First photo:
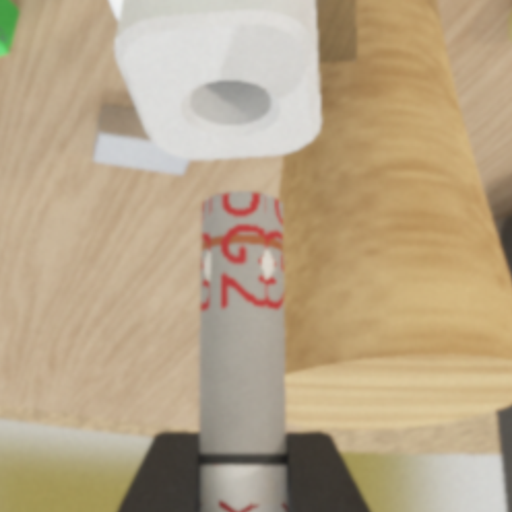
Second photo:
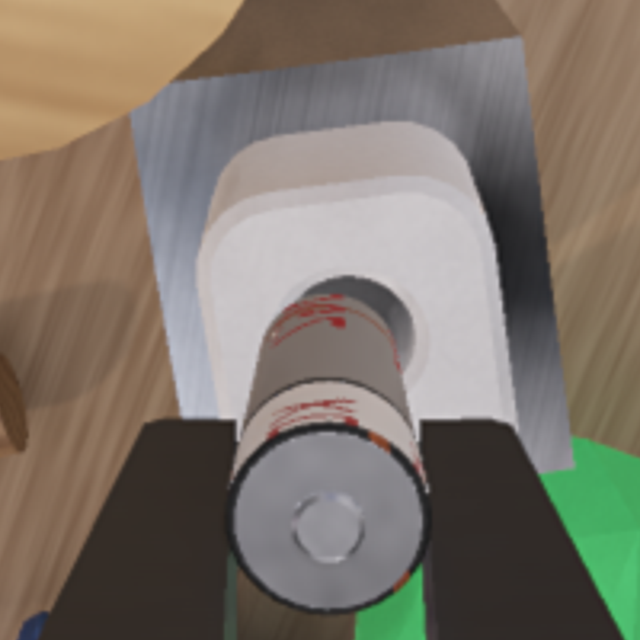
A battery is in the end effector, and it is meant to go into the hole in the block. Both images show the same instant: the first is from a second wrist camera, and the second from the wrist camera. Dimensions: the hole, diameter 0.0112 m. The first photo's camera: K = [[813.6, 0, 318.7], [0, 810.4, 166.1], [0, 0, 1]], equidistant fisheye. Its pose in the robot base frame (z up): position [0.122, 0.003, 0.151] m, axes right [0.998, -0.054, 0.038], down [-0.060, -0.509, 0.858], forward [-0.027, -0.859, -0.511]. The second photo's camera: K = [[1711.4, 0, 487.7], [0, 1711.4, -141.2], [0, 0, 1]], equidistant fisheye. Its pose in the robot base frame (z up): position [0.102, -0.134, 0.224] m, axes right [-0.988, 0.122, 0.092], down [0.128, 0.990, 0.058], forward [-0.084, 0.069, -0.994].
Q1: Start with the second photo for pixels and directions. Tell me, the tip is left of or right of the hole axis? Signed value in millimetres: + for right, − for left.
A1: -1.7
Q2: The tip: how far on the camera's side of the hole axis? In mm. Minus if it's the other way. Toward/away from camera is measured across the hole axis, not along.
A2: 3.1
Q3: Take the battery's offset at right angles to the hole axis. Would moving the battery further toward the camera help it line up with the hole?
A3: No
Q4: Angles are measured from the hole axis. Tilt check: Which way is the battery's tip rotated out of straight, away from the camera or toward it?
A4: The tip is rotated 9° away from the camera.
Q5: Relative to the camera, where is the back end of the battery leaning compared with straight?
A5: Toward the camera
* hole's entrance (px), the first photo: (230, 109)
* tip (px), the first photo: (242, 203)
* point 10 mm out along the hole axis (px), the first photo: (228, 173)
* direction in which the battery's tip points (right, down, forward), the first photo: [-0.03, -0.93, 0.37]
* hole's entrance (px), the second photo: (349, 343)
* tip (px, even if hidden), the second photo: (328, 361)
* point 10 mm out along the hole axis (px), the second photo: (351, 385)
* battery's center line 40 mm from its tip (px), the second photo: (328, 501)
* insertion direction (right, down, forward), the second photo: [-0.09, -0.06, 0.99]
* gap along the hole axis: 12.7 mm
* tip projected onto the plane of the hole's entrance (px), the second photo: (327, 308)
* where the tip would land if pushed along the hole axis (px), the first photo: (243, 122)
